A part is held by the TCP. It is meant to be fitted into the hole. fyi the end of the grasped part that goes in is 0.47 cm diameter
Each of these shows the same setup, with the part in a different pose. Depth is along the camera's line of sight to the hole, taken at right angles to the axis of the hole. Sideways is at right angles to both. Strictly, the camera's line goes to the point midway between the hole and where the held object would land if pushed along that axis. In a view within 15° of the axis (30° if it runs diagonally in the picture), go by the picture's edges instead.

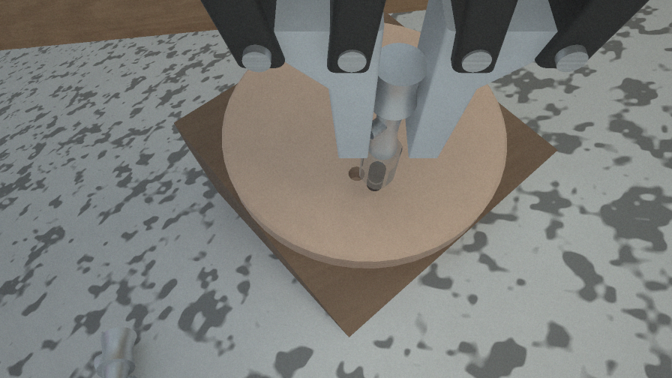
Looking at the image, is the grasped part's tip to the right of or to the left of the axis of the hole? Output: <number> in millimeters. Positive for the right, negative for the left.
5.8

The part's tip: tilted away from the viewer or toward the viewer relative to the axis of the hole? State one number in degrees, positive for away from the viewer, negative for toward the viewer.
1.0

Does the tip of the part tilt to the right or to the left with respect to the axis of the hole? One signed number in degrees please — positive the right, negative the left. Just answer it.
-0.9

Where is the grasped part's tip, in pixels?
(374, 184)

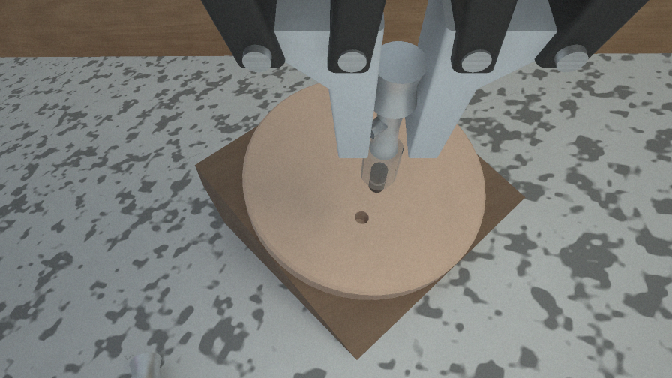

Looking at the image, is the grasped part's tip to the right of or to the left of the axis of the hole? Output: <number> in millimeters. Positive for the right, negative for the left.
0.8

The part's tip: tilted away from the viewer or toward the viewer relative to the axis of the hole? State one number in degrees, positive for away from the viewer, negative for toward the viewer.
2.6

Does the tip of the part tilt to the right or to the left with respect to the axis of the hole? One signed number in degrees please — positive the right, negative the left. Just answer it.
4.6

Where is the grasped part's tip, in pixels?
(376, 186)

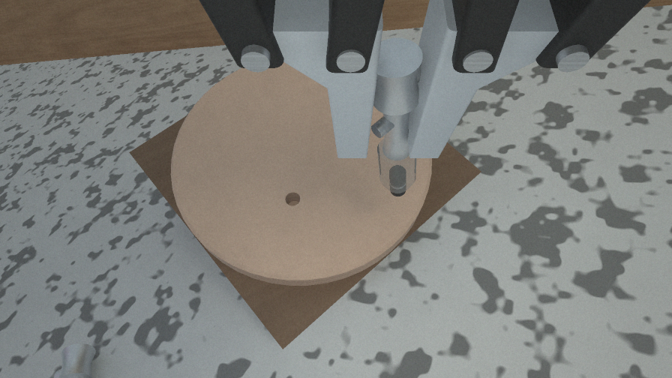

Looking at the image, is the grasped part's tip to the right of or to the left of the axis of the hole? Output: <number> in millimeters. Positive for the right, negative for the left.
33.5

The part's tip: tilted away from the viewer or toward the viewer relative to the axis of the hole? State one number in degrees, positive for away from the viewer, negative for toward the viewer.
-2.8

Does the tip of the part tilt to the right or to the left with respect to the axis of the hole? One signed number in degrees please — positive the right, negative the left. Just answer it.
7.9

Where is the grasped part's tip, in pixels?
(398, 190)

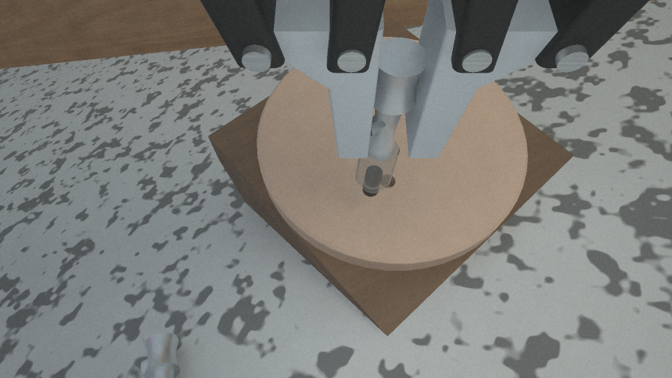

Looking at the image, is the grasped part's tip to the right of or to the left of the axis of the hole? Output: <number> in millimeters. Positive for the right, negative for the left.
-4.8

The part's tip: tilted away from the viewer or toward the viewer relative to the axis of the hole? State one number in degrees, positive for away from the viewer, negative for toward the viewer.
-2.0

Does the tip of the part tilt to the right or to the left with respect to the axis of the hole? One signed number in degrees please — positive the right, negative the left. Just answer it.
-1.9

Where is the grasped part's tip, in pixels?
(370, 190)

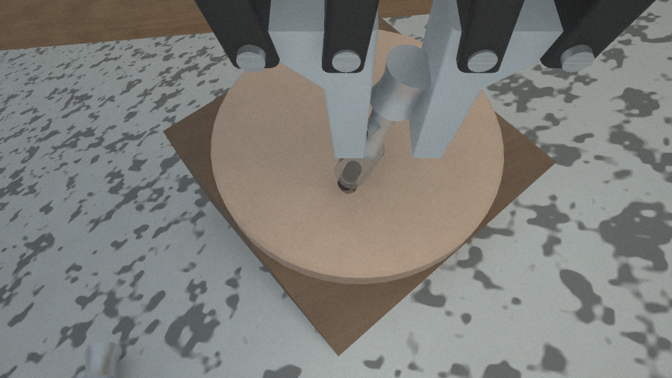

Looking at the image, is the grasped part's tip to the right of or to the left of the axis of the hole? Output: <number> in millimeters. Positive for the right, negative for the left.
-1.1

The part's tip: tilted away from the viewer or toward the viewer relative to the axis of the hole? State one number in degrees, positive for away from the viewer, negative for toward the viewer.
0.1

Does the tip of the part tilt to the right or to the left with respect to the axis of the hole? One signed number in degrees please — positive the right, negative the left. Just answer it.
-13.0

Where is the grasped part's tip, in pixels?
(344, 183)

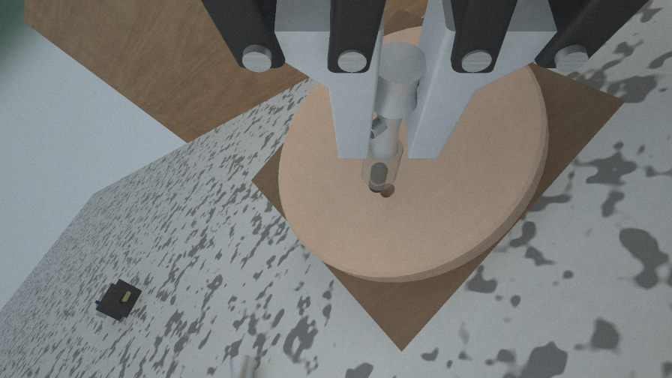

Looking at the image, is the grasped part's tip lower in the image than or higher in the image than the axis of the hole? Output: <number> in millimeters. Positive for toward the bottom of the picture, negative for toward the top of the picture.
1.4

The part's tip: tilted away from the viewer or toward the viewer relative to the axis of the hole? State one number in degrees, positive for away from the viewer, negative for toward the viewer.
18.8

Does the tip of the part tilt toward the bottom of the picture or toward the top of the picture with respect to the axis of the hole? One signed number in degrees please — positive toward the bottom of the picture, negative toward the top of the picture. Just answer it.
22.5

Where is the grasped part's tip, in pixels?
(376, 186)

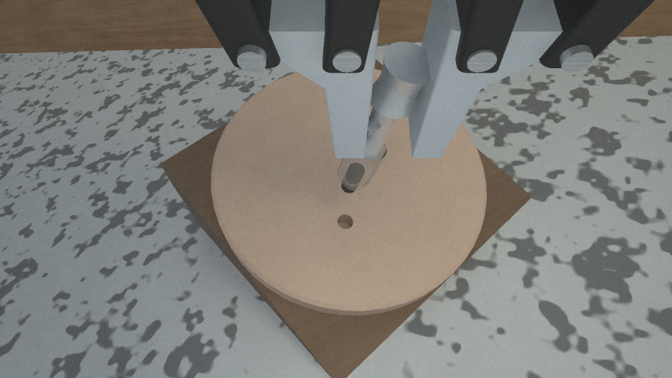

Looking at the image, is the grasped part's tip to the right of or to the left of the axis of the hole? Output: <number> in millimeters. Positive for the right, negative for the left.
-1.5

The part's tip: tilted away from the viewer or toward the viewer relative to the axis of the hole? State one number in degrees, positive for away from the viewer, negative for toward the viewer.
-1.9

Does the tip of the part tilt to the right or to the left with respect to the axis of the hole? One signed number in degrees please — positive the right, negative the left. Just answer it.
-6.8

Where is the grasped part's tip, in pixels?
(348, 186)

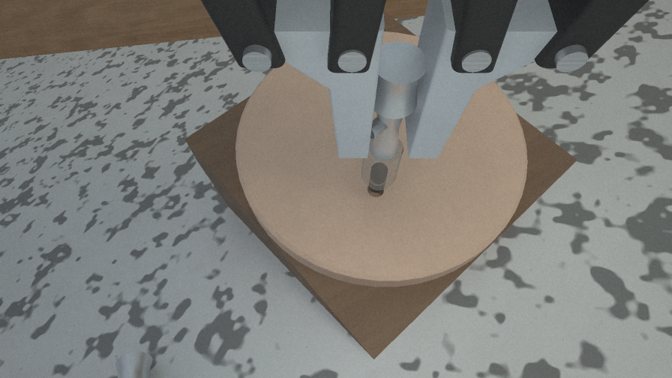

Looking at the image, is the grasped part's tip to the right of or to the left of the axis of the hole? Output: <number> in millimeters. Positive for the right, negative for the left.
0.0

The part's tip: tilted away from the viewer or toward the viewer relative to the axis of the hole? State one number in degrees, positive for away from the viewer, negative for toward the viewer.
0.0

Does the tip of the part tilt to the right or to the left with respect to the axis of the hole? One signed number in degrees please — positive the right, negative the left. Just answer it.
0.0

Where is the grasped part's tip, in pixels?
(376, 186)
